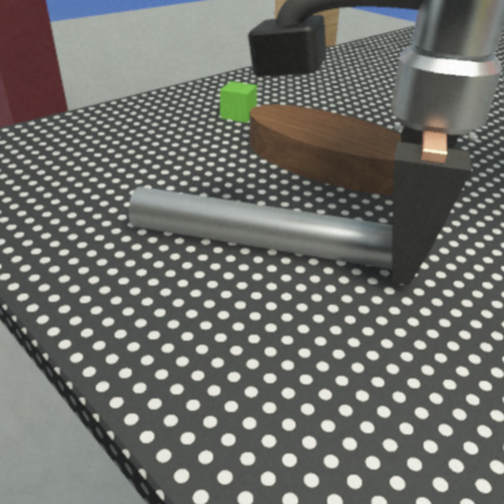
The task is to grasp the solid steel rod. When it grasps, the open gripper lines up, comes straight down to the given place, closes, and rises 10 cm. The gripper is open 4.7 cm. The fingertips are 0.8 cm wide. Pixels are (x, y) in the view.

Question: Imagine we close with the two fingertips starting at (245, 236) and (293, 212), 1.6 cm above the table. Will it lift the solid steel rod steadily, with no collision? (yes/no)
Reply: no
